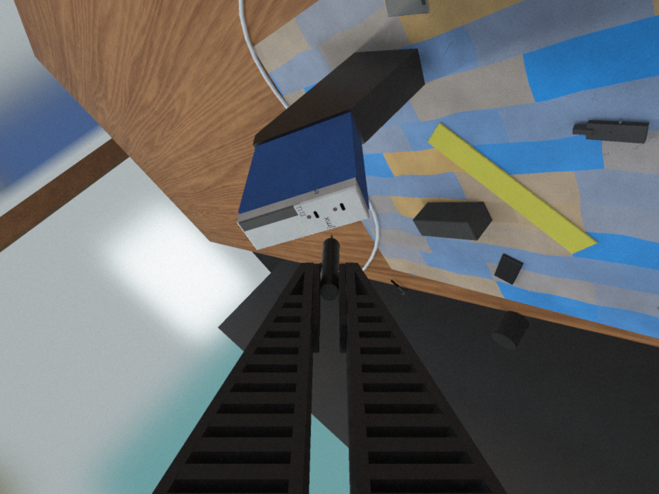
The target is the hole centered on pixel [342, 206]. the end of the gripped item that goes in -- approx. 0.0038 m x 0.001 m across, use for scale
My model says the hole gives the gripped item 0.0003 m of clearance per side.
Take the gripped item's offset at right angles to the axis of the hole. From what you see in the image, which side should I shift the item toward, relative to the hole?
The right
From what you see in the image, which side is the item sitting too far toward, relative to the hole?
The left
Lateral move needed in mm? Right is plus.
5.0 mm
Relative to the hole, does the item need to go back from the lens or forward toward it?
Back from the lens, 5.4 mm.
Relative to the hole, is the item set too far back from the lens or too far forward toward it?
Too far forward toward the lens, 5.4 mm.
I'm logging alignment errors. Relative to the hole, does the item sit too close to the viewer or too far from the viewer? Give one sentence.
It sits too close to the viewer.
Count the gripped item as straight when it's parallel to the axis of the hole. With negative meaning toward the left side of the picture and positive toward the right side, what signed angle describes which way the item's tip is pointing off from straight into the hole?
+2°
